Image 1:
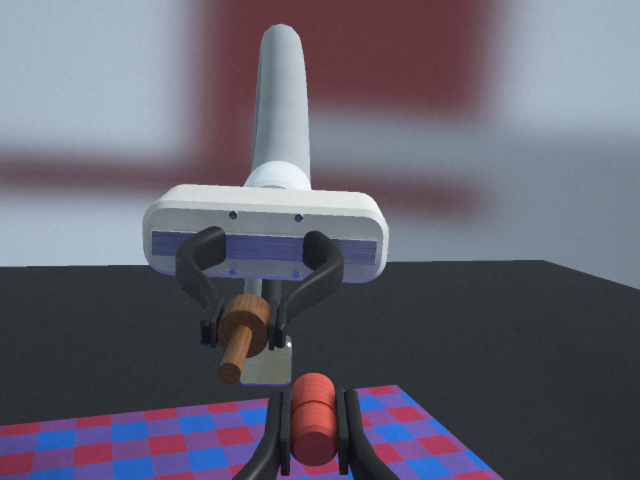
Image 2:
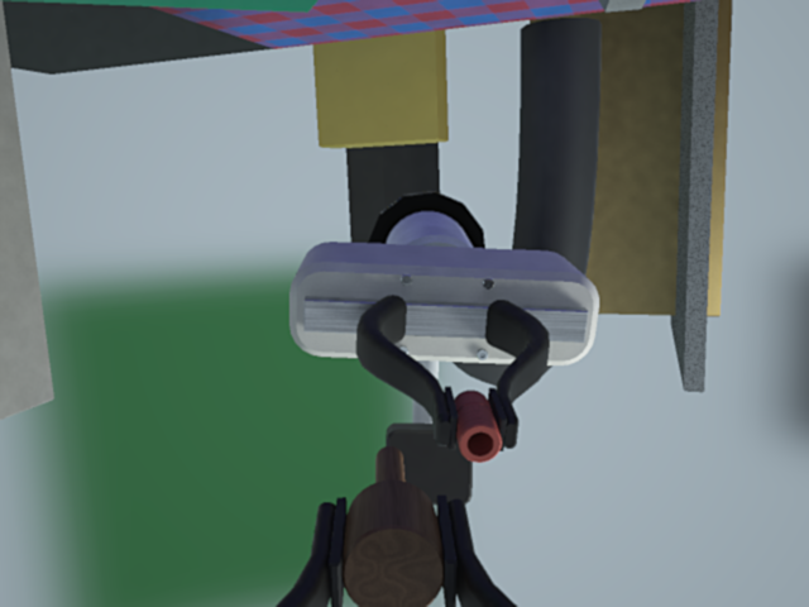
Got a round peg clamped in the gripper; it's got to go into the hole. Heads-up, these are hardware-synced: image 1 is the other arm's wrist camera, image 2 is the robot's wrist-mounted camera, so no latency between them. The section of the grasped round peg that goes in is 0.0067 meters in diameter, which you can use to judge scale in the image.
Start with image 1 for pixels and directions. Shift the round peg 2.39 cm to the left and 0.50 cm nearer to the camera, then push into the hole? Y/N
No. That move goes the wrong way. Tilt the round peg's back end 5° nearer to the camera, pivoting on its tip. Move the round peg 2.39 cm to the right and 0.50 cm nearer to the camera. Then push it straight in.
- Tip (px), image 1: [229, 373]
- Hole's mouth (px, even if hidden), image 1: [313, 390]
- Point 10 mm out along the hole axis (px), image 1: [312, 371]
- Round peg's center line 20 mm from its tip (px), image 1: [238, 346]
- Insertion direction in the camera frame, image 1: [0.01, 0.29, -0.96]
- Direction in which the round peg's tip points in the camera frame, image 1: [0.01, 0.20, -0.98]
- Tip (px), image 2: [389, 458]
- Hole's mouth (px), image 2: [480, 444]
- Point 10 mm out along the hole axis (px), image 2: [485, 463]
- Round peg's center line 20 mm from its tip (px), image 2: [390, 496]
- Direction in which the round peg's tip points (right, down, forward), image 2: [-0.03, -0.19, 0.98]
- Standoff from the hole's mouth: 1.22 cm
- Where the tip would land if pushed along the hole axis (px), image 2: [389, 436]
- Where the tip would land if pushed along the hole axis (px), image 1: [223, 397]
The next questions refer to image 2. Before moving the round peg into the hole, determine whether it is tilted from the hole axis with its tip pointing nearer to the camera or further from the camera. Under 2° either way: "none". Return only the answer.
Further
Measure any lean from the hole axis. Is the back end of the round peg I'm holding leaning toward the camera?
Yes.
